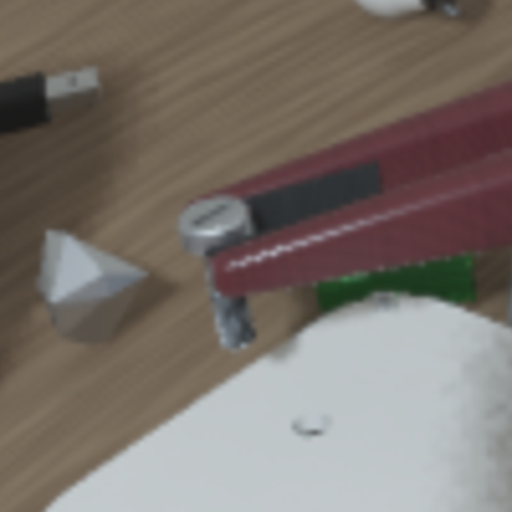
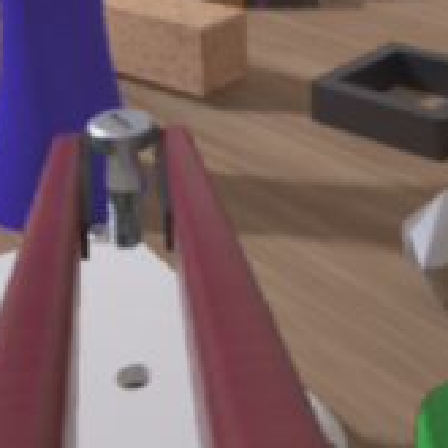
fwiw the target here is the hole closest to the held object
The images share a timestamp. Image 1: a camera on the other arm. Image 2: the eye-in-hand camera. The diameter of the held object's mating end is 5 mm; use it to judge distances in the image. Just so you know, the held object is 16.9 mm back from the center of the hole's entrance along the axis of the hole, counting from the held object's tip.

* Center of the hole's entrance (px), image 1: [311, 424]
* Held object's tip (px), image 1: [238, 340]
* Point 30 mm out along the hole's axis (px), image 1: [275, 239]
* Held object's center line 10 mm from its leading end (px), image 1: [225, 276]
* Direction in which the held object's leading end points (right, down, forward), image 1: [0.08, 0.76, 0.64]
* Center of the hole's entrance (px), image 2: [134, 376]
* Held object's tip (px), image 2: [127, 241]
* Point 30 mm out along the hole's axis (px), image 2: [124, 184]
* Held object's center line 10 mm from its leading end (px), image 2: [124, 179]
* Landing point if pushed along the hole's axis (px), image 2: [132, 343]
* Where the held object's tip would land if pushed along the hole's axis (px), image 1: [260, 440]
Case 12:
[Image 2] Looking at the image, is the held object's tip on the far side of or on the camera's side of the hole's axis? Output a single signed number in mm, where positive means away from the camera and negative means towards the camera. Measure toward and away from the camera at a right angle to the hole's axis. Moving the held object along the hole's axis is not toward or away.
+7.4
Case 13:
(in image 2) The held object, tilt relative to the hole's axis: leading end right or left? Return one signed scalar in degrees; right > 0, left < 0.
0
